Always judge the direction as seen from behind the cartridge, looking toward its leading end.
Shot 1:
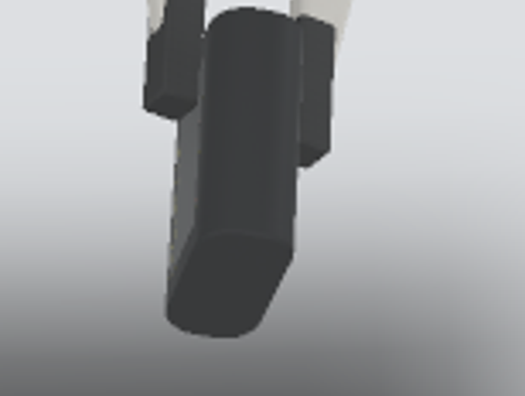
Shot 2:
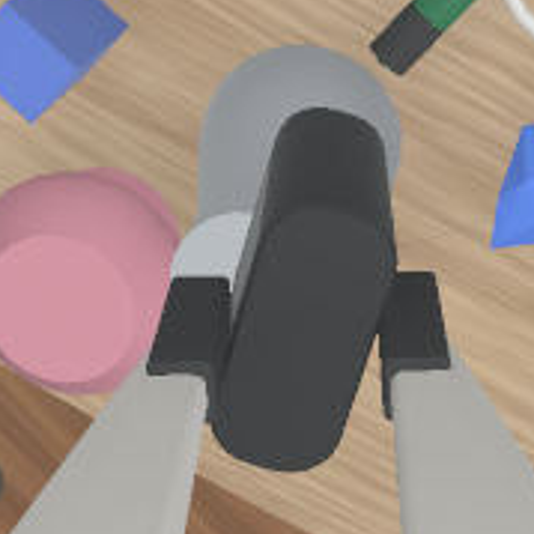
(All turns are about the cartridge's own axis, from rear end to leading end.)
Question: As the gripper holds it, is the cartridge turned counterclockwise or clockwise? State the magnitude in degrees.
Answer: Clockwise, 18°
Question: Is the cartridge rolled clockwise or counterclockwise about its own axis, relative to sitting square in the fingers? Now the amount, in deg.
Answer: Clockwise, 18°
